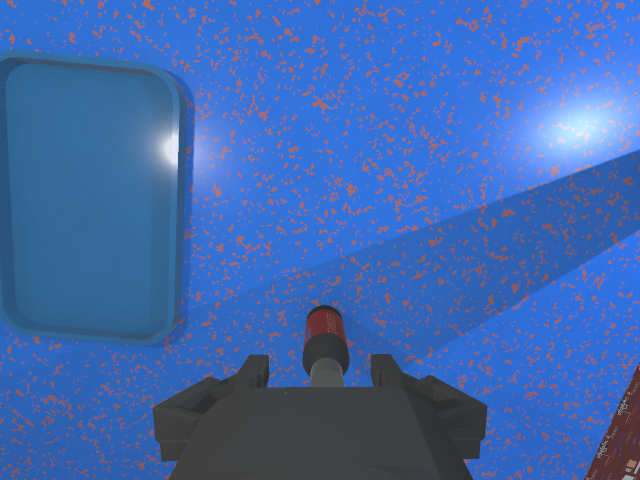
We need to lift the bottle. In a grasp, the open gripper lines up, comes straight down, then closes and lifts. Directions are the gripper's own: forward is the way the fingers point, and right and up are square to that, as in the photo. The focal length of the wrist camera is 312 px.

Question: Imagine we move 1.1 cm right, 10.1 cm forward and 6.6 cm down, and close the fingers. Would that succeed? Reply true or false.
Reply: true
